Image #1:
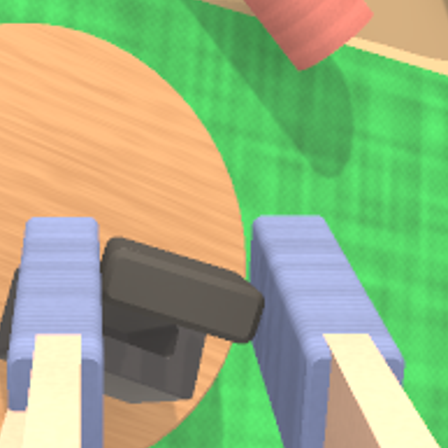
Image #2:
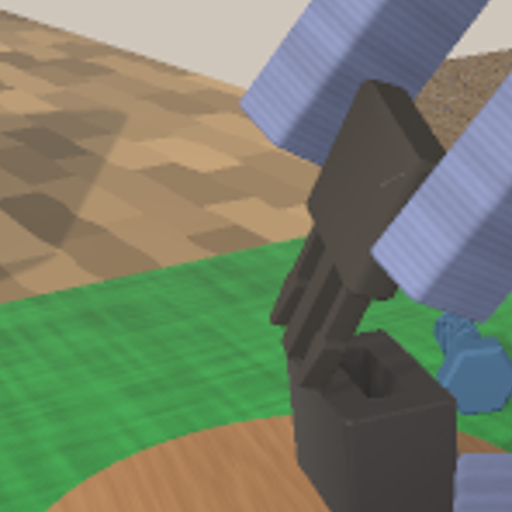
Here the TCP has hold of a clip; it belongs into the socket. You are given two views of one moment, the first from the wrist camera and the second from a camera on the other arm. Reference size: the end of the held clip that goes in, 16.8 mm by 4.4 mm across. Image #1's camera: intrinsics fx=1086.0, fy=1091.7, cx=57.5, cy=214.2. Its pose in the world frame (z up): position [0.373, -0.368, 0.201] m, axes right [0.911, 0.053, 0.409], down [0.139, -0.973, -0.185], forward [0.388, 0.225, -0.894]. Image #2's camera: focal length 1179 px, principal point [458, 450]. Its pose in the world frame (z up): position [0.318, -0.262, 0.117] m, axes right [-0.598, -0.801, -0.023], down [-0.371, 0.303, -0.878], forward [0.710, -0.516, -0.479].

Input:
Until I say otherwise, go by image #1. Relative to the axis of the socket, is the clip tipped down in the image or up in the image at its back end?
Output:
Down
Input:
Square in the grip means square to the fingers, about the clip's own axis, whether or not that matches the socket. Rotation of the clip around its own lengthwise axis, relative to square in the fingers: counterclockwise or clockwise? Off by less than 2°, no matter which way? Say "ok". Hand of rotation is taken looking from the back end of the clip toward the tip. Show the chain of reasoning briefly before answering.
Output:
Across its tip, its midline runs from [157, 277] to [165, 251]
Square in the fingers, that would run from [161, 277] to [161, 250]
So it's rolled about 17° clockwise
Final answer: Clockwise
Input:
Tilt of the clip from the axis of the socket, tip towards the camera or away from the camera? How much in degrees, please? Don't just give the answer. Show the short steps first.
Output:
Tip at [161, 264]
30 mm back along its center line: [176, 288]
If it were straight, that would be at [268, 232]
The difference has a component of 86.6 px towards the camera
At about 6.13 px/mm, that's 86.6 / 6.13 = 14.1 mm
Its back end leans asin(14.1 / 30) = 28° that way, so its tip points away from the camera
Final answer: Away, 28°
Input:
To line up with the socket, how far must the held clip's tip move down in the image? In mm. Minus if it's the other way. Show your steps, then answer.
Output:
Tip at [161, 264], socket at [129, 325]
Gap along the axis ≈ 4.7 mm
Pushed straight in, it lands at [147, 268]
Its miss has a component of 50.9 px up in the image
Scale that way ≈ 6.11 px/mm
Offset = 50.9 / 6.11 = 8.3 mm
Final answer: 8.3
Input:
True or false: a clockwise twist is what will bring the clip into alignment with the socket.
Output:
True
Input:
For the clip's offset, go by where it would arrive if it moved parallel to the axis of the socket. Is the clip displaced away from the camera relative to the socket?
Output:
Yes
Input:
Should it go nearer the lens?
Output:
Yes
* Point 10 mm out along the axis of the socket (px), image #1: [159, 319]
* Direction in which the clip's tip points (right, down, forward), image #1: [0.02, -0.06, 1.00]
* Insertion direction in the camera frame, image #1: [-0.41, 0.18, 0.89]
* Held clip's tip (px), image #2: [296, 353]
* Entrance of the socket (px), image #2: [366, 371]
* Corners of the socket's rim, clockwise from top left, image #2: [327, 352], [364, 345], [408, 391], [369, 399]
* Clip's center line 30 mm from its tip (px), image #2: [382, 180]
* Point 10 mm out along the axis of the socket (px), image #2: [362, 308]
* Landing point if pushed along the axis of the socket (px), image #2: [299, 382]
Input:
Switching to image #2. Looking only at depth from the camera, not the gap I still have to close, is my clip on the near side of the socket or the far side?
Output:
It's on the near side.
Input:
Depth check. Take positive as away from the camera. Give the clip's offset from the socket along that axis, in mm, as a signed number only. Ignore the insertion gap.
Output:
-2.2
